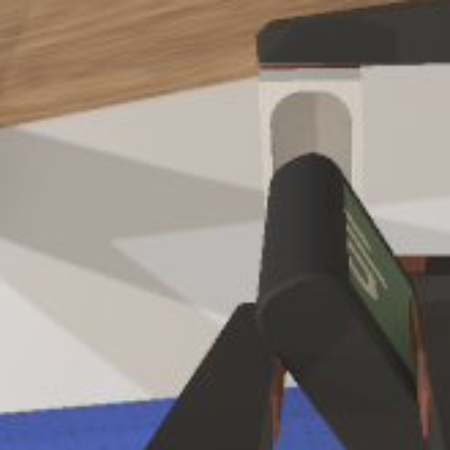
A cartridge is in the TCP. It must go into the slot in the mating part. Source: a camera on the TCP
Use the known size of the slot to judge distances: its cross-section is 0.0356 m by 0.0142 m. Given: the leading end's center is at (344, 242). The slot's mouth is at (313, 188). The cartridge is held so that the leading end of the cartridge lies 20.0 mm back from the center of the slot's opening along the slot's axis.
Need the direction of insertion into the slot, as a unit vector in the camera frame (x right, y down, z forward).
[-0.04, -0.45, 0.89]

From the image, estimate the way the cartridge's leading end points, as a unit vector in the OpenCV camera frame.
[-0.04, -0.45, 0.89]

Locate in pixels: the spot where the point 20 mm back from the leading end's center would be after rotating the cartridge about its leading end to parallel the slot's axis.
(348, 297)

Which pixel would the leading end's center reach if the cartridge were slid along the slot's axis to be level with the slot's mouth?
(341, 197)

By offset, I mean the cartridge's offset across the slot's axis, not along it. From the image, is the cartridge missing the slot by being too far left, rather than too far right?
No

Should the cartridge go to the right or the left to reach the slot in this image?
The left

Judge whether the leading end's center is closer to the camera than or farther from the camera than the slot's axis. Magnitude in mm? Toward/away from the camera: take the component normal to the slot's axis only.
2.0 mm farther

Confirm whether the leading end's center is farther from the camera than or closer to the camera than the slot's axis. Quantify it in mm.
2.0 mm farther

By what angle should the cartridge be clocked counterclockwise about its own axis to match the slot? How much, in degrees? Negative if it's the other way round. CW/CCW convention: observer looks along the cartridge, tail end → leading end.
-30

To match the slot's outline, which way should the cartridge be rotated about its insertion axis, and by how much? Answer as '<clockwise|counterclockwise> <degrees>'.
clockwise 30

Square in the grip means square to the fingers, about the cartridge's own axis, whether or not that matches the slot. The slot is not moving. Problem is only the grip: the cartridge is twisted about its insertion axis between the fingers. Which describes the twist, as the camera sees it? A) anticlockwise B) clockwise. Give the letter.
A

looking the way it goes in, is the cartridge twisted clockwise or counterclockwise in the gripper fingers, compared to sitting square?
counterclockwise
